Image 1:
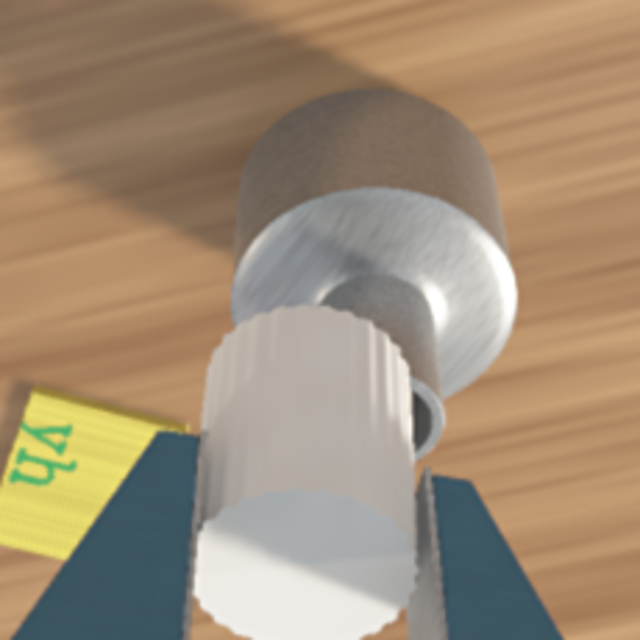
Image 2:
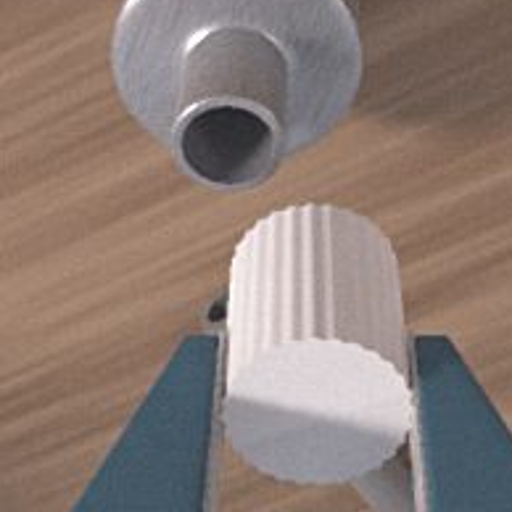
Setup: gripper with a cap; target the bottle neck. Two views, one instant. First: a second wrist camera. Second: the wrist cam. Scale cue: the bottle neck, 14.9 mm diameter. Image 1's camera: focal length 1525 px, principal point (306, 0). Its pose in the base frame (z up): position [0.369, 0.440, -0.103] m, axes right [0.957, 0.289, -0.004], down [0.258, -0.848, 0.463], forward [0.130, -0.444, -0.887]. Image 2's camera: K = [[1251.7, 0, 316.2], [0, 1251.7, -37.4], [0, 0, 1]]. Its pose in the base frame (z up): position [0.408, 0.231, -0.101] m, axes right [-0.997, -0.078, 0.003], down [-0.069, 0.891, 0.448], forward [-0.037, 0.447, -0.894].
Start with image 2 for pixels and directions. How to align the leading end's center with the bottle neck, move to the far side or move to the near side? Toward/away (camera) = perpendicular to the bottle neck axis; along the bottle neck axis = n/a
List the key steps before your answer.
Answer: Image 2: leading end at (314, 272), bottle neck at (228, 145)
Image 1: leading end at (307, 382), bottle neck at (379, 423)
Let g be the gap along the axis, d the offset away from image 2's camera, and s the offset to the right in image 2
s ≈ 11.8 mm
In image 2 it looks 14.7 mm out along the axis: 0.58 g + 0.82 d - 0.05 s = 14.7
In image 1 it looks -4.4 mm out along the axis: 0.68 g - 0.69 d - 0.24 s = -4.4
Solving: g = 9.7 mm, d = 11.8 mm
Answer: near side
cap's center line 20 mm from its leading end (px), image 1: (303, 536)
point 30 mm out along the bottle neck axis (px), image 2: (211, 307)
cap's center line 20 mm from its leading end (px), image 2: (316, 387)
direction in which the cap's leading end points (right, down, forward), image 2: [-0.01, -0.41, 0.91]
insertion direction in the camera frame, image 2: [0.00, -0.45, 0.89]
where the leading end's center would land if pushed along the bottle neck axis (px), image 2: (314, 223)
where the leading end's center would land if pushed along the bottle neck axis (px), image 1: (308, 321)
